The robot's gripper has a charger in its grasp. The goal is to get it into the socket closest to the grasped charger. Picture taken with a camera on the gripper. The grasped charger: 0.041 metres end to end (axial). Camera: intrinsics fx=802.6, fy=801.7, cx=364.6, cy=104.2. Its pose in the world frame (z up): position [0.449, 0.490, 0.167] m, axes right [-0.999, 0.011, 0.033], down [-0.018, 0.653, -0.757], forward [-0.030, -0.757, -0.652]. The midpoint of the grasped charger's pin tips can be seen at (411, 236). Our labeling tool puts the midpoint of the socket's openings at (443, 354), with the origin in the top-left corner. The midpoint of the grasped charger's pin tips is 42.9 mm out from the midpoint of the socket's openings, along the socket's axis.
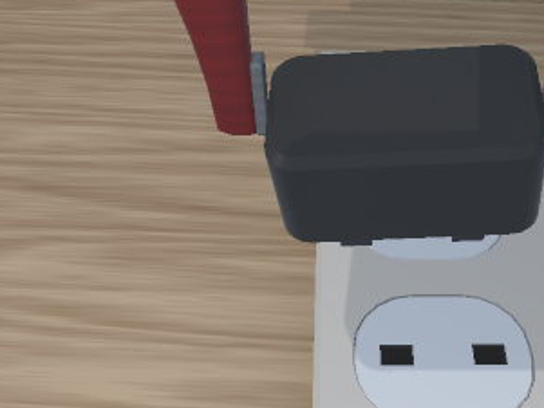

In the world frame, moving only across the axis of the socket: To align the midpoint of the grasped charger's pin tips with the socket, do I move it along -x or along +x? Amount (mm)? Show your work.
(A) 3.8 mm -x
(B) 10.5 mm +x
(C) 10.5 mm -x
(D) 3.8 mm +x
Move right ≈ 10.3 mm, along [-0.98, 0.19, 0.00]
Move to the far side ≈ 2.0 mm, along [-0.19, -0.98, 0.00]
x: 10.3 × -0.98 + 2.0 × -0.19 = -10.5 mm
Final answer: C

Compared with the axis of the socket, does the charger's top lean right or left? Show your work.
Bottom at (411, 236)
30 mm back along its center line: (406, 142)
If it were straight, that would be at (423, 125)
The difference has a component of 14.4 px left
At about 5.74 px/mm, that's 14.4 / 5.74 = 2.5 mm
Its top leans asin(2.5 / 30) = 5° that way, so its bottom points right
Final answer: left

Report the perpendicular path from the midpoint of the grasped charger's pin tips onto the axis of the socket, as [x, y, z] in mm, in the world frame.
[-10.5, -0.1, 0.0]

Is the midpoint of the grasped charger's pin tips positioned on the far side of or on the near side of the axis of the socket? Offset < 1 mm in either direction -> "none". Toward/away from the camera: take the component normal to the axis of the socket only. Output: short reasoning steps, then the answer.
Bottom at (411, 236), socket at (443, 354)
Gap along the axis ≈ 42.9 mm
Pushed straight in, it lands at (398, 354)
Its miss has a component of 7.5 px to the near side
Scale that way ≈ 3.74 px/mm
Offset = 7.5 / 3.74 = 2.0 mm
Final answer: near side

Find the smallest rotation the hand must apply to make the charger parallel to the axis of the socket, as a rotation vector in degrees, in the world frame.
[7, -6, 0]

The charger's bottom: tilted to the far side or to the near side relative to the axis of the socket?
far side

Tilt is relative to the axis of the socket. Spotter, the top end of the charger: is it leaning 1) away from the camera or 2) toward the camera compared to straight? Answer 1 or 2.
2

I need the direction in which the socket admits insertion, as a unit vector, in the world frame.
[0.00, 0.00, -1.00]
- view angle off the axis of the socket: 33°
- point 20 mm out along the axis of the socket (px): (452, 304)
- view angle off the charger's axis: 32°
